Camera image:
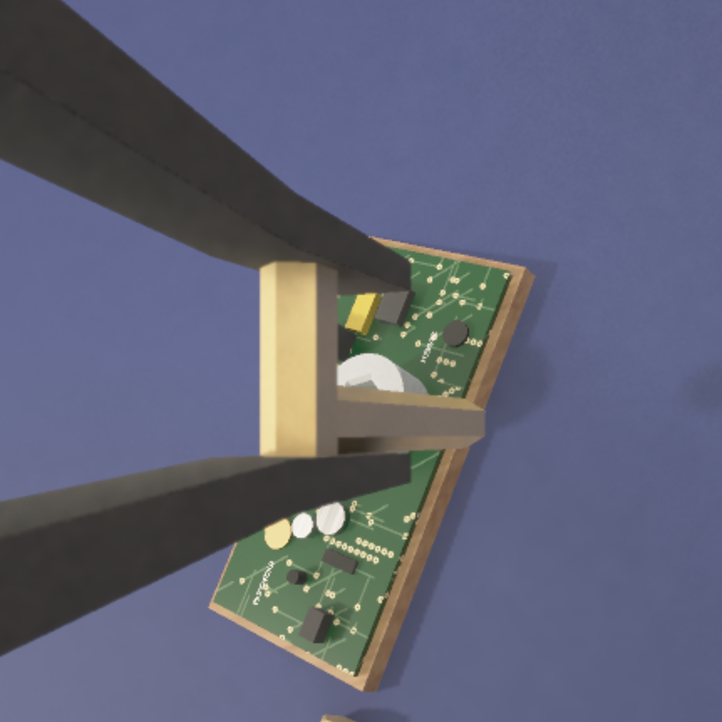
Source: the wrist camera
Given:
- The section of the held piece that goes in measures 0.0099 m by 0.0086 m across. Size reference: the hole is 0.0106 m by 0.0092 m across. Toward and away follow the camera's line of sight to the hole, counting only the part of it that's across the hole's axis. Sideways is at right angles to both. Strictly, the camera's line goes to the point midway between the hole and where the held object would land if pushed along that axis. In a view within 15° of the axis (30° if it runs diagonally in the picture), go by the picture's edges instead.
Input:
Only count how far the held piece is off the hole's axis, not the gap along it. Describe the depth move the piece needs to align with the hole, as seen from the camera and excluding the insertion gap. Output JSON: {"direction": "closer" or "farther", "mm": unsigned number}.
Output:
{"direction": "farther", "mm": 31}
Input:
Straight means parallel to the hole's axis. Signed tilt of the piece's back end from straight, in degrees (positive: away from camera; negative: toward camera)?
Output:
-9°
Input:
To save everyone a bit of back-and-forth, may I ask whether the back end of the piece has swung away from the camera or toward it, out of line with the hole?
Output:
Toward
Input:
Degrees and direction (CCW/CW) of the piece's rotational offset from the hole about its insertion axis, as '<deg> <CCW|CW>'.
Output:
17 CCW
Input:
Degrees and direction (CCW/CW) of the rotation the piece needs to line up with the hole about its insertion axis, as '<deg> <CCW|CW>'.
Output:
17 CW
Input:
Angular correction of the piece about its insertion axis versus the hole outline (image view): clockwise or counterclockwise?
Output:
clockwise
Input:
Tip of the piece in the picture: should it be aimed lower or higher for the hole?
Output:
lower
